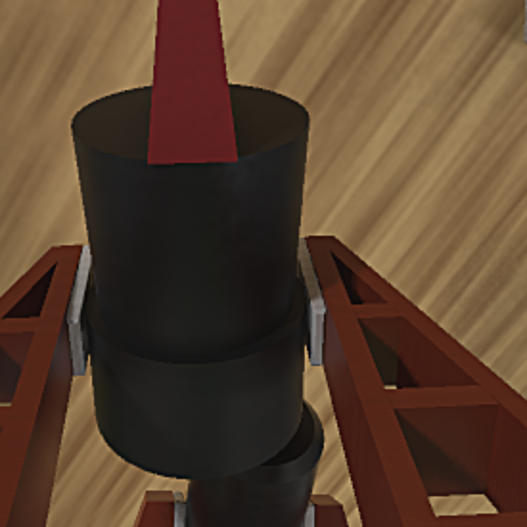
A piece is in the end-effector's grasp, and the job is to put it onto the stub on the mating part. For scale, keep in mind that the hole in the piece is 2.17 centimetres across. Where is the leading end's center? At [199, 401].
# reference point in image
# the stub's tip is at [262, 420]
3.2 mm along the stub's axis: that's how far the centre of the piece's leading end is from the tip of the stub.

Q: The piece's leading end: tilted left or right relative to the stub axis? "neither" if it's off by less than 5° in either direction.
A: right
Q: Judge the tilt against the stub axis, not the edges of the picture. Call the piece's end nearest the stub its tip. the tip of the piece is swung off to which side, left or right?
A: right
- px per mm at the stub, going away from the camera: 4.8
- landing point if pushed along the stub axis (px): [197, 415]
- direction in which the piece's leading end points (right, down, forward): [0.01, 0.92, 0.38]
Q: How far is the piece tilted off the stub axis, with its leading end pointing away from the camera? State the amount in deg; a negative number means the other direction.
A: -7
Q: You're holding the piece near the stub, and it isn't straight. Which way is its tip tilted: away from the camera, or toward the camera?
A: toward
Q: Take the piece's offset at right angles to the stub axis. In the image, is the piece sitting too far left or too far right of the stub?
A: Left
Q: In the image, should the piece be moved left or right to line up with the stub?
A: Right
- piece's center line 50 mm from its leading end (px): [190, 107]
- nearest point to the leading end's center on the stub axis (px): [264, 407]
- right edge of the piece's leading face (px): [302, 409]
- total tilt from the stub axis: 11°
